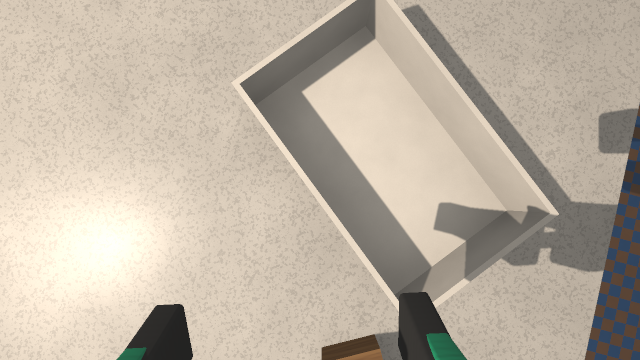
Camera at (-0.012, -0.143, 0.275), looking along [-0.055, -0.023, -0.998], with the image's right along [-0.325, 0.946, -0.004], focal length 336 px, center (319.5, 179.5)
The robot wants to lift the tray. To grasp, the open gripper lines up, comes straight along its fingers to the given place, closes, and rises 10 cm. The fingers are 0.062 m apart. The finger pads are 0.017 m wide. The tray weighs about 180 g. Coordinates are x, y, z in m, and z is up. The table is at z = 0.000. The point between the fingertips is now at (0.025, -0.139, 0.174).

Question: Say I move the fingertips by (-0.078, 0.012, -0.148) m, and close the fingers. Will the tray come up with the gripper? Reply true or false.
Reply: false

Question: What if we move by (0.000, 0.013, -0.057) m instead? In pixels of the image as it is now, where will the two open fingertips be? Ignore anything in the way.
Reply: (262, 292) and (395, 285)

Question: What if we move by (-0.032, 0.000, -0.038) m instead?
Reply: (252, 219) and (401, 211)
